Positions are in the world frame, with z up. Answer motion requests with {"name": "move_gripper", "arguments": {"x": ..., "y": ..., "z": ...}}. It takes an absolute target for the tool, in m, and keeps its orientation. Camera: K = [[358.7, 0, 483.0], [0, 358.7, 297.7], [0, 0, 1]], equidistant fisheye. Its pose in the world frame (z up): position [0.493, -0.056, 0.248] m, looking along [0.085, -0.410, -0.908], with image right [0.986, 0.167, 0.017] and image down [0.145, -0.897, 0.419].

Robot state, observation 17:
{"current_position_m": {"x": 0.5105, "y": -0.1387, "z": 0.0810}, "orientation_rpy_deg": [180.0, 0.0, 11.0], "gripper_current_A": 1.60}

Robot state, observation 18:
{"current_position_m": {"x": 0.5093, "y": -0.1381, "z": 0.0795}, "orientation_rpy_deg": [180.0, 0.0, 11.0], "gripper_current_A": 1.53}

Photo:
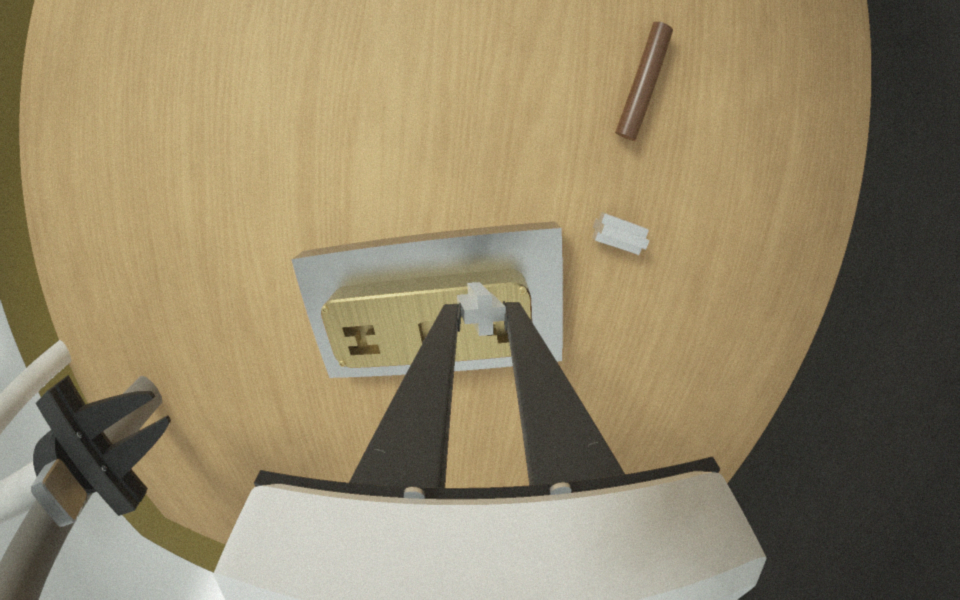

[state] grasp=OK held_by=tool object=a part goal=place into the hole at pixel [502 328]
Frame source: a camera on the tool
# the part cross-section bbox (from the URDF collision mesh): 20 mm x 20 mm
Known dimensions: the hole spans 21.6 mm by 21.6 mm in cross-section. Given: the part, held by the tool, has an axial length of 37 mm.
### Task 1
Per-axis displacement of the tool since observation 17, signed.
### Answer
{"x": -0.0012, "y": 0.0006, "z": -0.0015}
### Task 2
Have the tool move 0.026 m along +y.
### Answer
{"name": "move_gripper", "arguments": {"x": 0.5093, "y": -0.1121, "z": 0.0795}}
